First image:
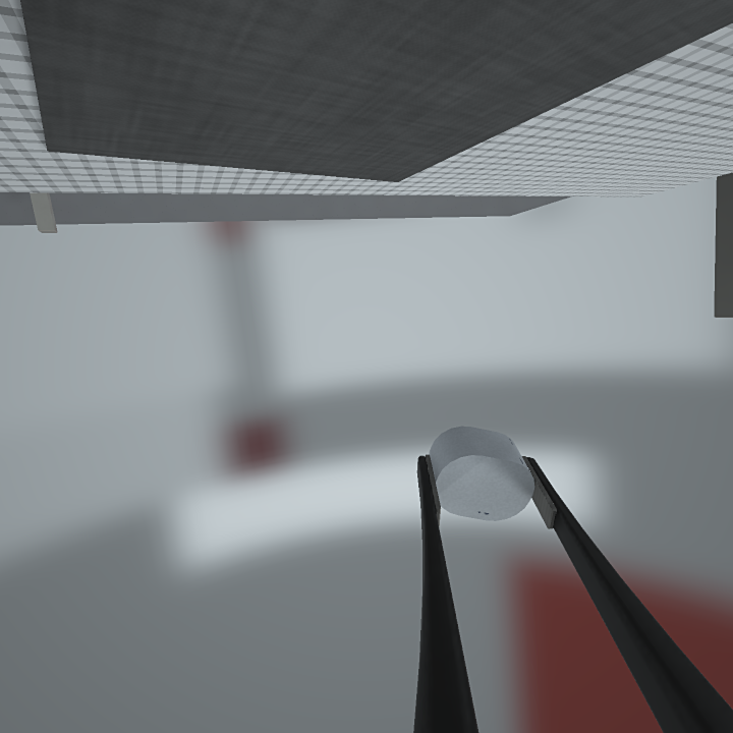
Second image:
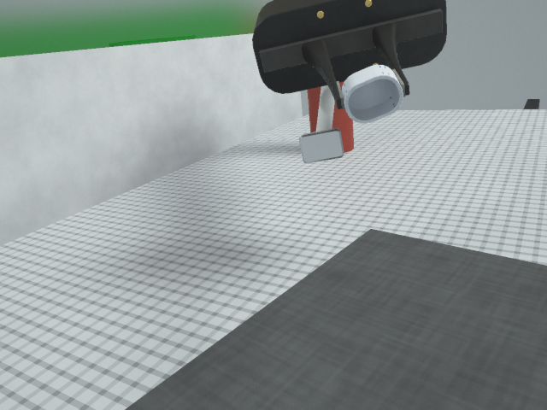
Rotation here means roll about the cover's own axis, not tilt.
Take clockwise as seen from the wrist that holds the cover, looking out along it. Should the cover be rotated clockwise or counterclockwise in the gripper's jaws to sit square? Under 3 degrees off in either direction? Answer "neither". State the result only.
counterclockwise
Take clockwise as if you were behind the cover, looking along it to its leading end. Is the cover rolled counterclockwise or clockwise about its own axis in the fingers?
clockwise
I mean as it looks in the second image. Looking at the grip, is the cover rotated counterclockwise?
yes
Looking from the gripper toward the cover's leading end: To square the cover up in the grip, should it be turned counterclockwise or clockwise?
counterclockwise
